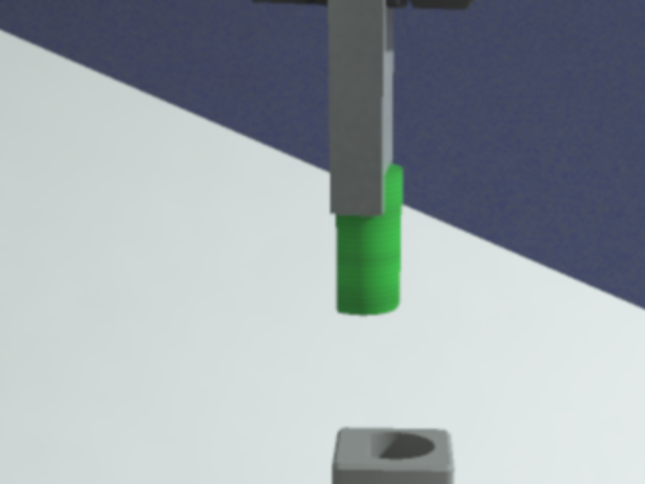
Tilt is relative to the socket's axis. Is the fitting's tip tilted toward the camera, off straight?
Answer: No.

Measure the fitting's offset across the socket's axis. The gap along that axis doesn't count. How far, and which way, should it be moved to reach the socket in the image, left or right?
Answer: 3.0 mm right

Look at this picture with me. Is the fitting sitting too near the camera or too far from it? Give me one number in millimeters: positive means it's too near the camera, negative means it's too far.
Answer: -4.8 mm

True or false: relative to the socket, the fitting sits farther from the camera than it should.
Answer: True

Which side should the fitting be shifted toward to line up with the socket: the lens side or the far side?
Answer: the lens side
